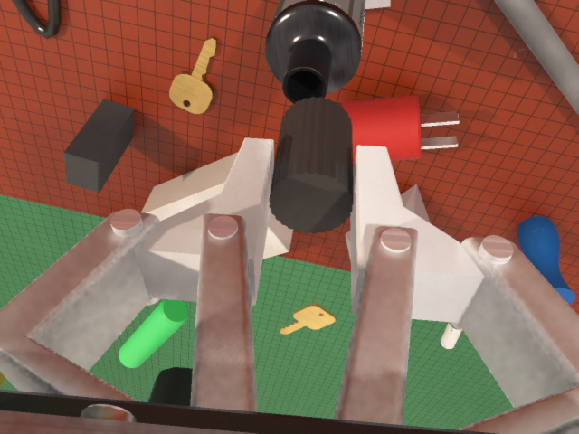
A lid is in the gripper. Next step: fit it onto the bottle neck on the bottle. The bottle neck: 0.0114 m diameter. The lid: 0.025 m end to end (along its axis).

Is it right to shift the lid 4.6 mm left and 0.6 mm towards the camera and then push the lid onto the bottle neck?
No. Tilt the lid's tail end 3 deg left, pivoting on its leading end. Then make that move, and slide it straight on.
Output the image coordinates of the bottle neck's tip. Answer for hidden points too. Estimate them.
[304, 88]
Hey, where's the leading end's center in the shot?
[316, 128]
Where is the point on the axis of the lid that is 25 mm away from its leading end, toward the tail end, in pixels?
[310, 203]
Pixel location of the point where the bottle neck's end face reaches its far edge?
[301, 107]
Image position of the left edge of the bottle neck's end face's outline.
[282, 83]
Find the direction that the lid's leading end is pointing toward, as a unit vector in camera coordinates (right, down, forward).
[0.08, -0.71, 0.70]
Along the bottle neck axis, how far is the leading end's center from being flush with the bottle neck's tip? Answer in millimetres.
14.7 mm
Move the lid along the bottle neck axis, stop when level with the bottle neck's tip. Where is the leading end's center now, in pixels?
[322, 93]
